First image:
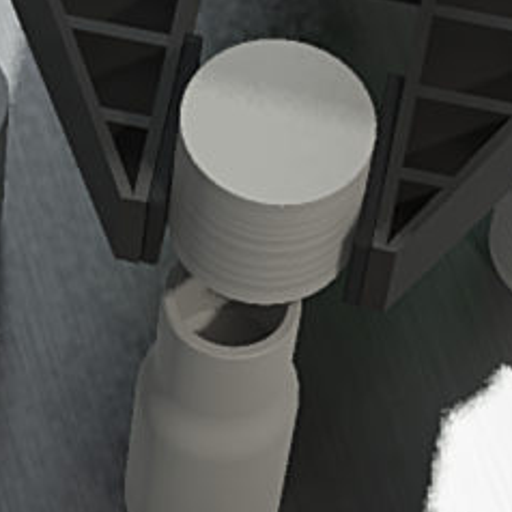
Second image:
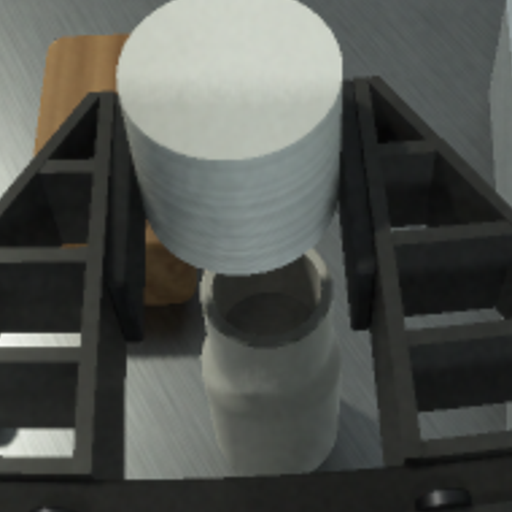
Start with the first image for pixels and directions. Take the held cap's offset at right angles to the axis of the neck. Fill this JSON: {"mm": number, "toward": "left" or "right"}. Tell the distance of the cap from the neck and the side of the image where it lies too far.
{"mm": 2.3, "toward": "right"}

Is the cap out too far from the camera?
No
